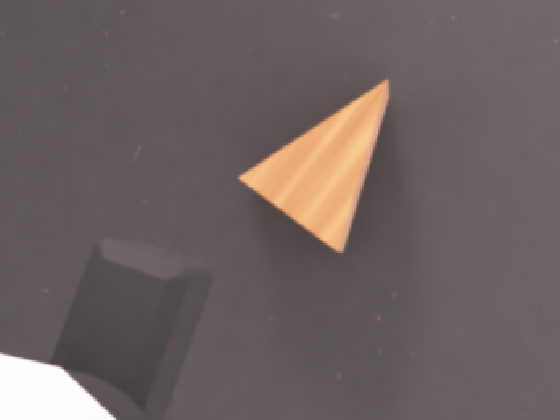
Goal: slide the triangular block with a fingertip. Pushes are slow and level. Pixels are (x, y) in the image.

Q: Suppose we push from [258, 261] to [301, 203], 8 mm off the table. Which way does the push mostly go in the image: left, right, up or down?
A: up

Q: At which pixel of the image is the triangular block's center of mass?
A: [325, 173]

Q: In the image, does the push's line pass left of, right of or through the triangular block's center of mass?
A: Through it

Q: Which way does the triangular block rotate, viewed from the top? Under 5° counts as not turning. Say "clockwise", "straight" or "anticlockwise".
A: straight
